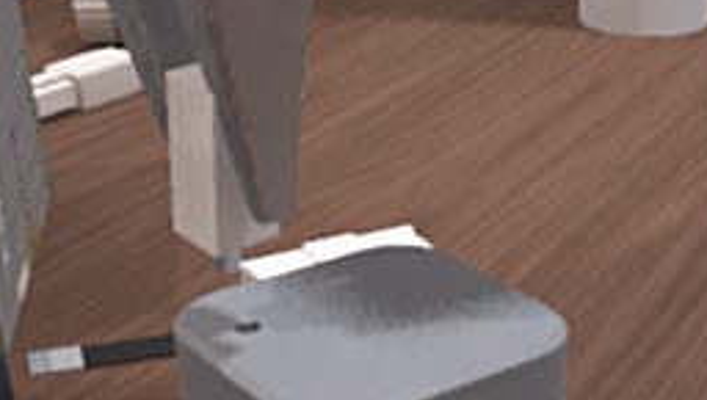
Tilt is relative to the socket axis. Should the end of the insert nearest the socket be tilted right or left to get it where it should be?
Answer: right
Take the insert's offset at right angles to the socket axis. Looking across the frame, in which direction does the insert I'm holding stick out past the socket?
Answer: To the left.
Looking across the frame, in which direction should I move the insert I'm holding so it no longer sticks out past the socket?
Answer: To the right.
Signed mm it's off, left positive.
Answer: 2.1 mm
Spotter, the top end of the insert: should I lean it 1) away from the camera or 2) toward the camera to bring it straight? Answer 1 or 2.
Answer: 1
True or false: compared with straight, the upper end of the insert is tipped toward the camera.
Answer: True
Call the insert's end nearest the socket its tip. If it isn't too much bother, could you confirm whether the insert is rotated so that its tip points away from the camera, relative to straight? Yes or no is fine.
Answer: Yes
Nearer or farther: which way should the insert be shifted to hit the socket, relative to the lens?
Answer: Nearer
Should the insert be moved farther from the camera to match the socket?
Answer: No
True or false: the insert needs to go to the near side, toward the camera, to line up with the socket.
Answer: True
